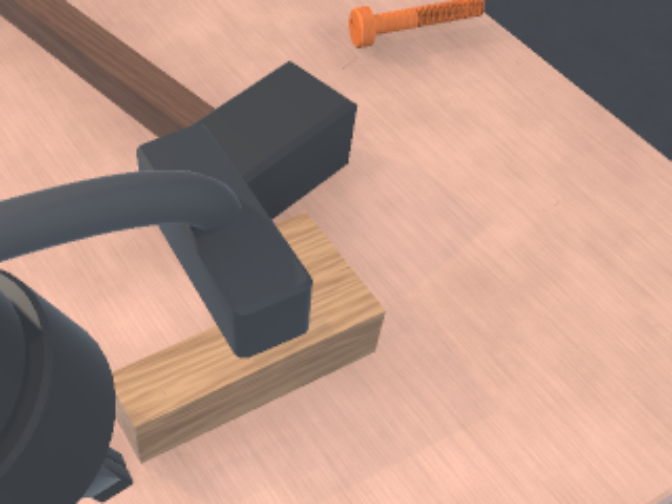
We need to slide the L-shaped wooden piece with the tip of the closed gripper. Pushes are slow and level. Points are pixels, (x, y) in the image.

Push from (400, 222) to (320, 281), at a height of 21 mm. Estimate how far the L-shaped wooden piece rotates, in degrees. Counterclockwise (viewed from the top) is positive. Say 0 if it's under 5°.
0
